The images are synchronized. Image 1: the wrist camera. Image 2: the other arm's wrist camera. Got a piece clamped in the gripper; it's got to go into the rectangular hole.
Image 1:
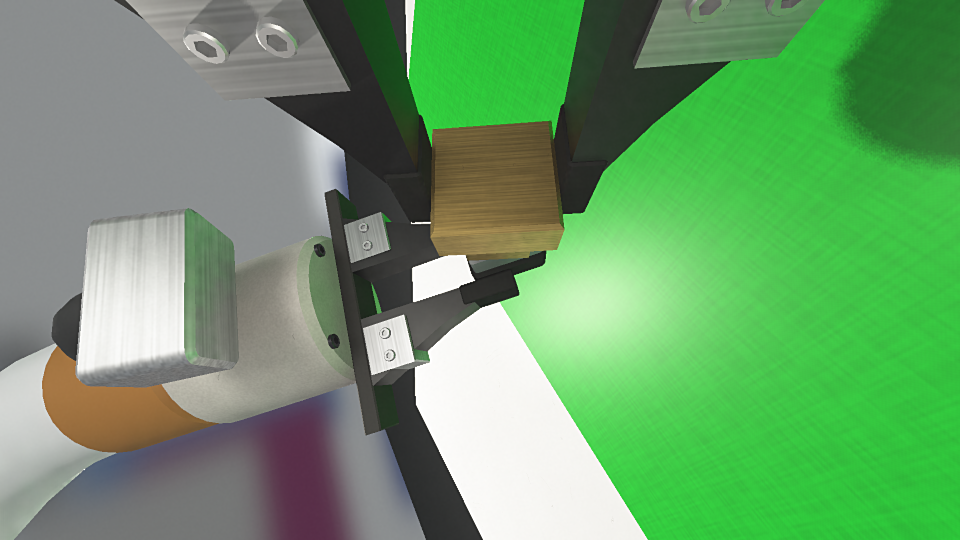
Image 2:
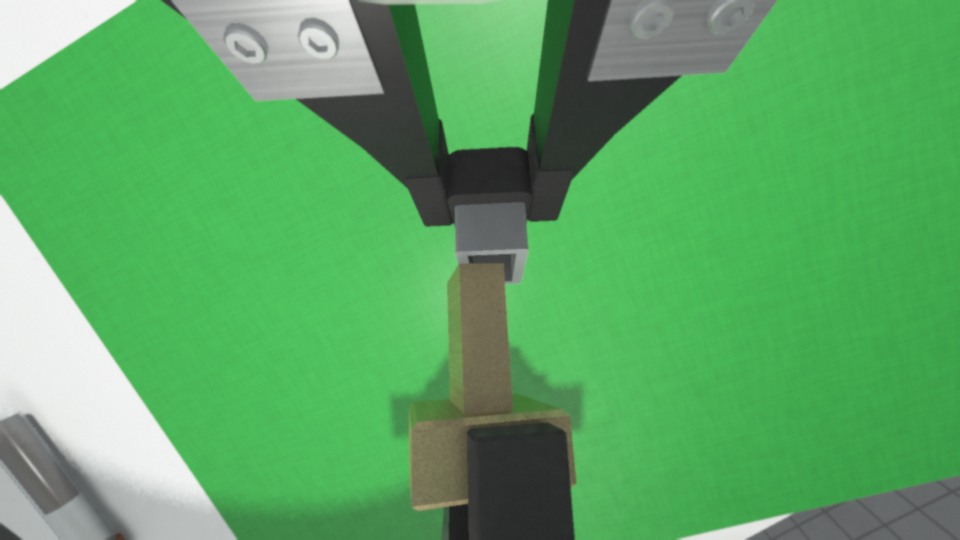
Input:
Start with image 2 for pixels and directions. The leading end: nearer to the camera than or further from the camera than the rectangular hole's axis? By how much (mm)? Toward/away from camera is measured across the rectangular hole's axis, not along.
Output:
Nearer, 2.0 mm
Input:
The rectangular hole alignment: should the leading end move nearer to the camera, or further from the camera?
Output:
Further
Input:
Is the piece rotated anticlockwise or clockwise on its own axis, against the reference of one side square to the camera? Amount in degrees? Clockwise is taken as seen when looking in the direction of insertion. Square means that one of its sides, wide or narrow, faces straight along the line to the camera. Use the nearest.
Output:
Clockwise, 11°
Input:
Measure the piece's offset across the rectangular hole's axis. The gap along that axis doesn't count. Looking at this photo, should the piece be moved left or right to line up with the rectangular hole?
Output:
It should be moved right.
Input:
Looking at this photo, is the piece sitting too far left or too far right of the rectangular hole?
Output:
It's sitting too far left.
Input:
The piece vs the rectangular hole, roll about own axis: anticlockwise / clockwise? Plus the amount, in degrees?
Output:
Clockwise, 15°
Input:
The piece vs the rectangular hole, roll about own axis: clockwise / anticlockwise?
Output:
Clockwise
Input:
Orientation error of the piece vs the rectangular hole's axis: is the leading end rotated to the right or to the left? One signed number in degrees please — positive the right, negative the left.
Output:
-1
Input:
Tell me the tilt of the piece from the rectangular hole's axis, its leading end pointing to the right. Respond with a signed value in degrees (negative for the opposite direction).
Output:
-1
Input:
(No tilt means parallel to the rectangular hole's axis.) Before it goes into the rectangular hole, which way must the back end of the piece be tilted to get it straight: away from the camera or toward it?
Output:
The back end must be tilted 5° toward the camera.
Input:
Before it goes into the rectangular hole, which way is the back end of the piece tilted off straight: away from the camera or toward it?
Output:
The back end is tilted 5° away from the camera.
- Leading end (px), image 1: (497, 246)
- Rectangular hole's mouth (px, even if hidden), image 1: (500, 233)
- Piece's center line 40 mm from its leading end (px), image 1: (493, 174)
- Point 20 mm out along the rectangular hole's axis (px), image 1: (493, 206)
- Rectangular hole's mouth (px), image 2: (492, 270)
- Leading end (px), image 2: (472, 274)
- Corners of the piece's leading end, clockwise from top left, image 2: (459, 263), (503, 263), (482, 282), (446, 282)
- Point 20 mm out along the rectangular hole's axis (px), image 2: (496, 359)
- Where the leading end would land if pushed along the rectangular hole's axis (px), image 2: (472, 267)
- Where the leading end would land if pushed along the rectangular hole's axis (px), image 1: (497, 247)
